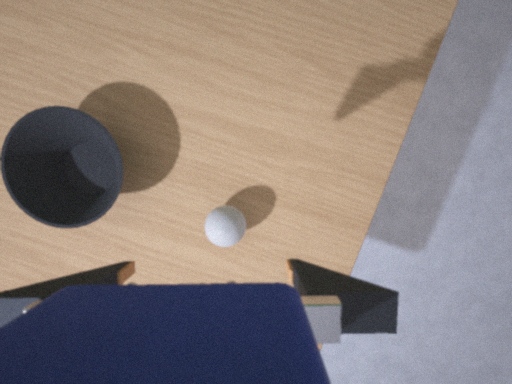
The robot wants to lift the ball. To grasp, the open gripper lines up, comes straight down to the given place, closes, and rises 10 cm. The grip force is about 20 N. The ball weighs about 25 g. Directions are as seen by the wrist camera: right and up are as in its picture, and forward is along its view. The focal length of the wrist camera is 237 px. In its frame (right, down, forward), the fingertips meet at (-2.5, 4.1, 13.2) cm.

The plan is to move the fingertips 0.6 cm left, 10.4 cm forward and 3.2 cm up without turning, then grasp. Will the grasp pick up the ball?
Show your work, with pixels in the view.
Open fingertips: (183, 201) and (267, 200)
Their height above the table: 3.3 cm
Way in: clear.
Between the pads: nothing. They close 0.7 cm to the side of it.
Answer: No

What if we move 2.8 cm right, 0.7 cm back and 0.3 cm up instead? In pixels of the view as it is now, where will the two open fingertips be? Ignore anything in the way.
(182, 264) and (340, 262)

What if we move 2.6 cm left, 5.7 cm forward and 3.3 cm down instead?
(139, 285) and (244, 283)
